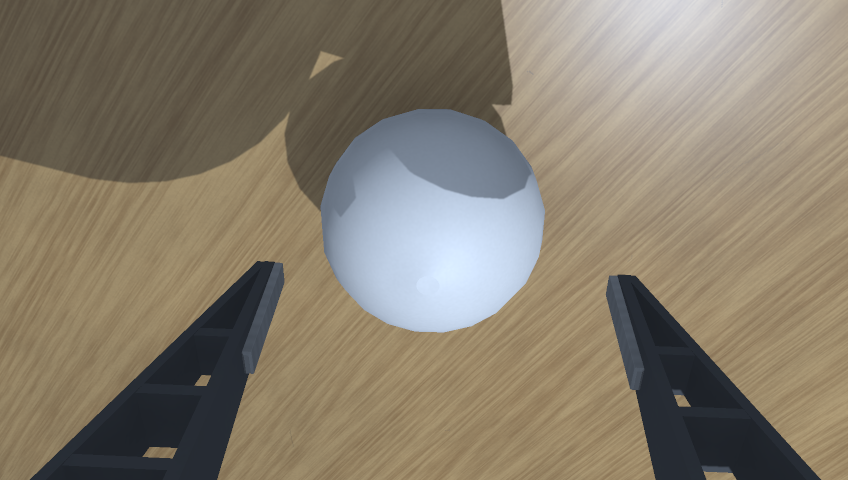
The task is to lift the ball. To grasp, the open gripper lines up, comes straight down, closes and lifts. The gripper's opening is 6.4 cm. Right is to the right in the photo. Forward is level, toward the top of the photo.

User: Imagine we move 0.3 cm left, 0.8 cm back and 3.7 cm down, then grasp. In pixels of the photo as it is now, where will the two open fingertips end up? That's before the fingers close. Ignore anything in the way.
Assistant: (305, 210) and (566, 220)

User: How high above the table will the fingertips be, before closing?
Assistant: 2.9 cm

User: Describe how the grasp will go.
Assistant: It's held firmly, and lifts cleanly.
